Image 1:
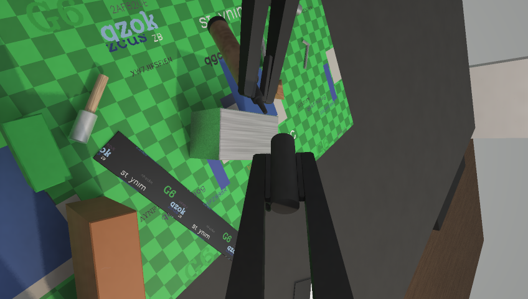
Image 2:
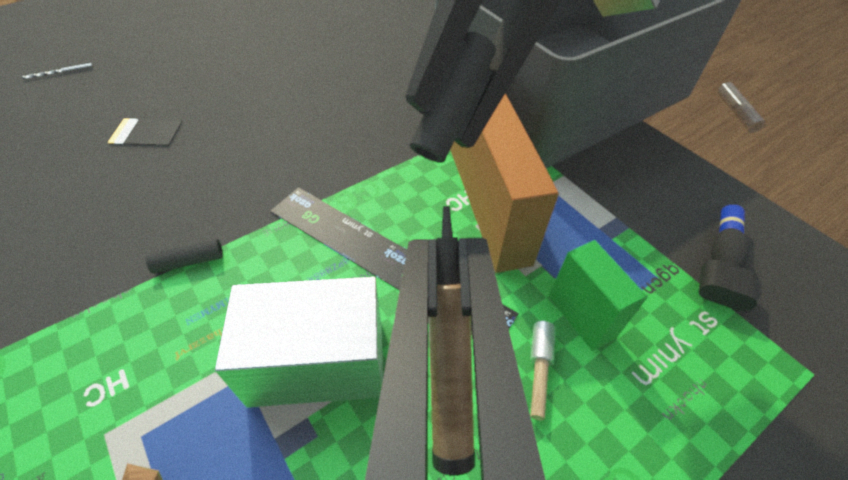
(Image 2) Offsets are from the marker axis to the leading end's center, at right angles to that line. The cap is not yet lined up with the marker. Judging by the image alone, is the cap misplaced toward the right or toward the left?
Toward the left
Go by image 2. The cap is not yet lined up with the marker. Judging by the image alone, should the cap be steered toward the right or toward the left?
Toward the right
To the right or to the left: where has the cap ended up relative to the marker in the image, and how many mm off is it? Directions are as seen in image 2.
To the left, 5.1 mm
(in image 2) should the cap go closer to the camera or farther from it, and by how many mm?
closer to the camera, 2.3 mm
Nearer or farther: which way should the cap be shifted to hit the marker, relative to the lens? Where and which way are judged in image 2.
Nearer
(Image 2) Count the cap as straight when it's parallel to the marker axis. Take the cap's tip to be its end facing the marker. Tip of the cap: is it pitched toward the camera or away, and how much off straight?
Toward, 8°
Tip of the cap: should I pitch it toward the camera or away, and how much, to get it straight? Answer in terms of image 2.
Away, 8°
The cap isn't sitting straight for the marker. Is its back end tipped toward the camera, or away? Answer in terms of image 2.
Away
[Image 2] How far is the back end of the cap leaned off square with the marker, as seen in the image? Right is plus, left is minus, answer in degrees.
26°
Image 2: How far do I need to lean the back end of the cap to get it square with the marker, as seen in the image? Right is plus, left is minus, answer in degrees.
-26°
